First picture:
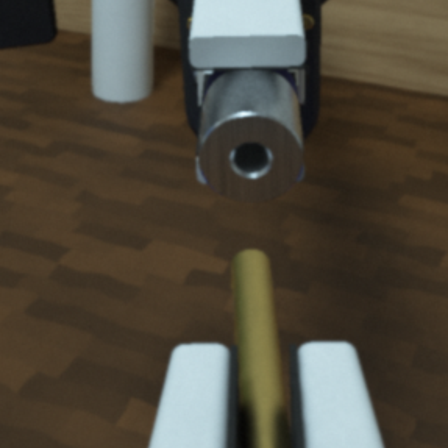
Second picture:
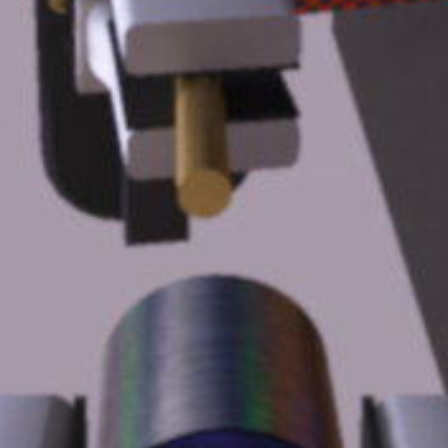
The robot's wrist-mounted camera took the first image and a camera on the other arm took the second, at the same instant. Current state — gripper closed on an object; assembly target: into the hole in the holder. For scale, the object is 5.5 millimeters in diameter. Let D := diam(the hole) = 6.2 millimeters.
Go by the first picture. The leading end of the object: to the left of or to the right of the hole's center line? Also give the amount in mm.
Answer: left, 0.1 mm
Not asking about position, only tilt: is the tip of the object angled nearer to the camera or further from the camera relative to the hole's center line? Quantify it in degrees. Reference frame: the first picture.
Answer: 0°
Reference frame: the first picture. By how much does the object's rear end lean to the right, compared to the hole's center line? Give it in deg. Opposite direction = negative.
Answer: 3
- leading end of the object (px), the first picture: (250, 265)
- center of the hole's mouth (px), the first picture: (251, 160)
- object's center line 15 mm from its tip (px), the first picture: (257, 346)
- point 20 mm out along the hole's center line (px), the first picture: (251, 233)
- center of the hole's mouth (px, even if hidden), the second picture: (214, 371)
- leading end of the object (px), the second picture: (204, 194)
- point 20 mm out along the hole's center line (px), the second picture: (207, 234)
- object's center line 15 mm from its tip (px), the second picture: (201, 130)
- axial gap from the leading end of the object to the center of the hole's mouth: 27.1 mm
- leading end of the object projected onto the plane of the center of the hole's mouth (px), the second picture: (213, 370)
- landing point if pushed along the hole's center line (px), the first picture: (250, 159)
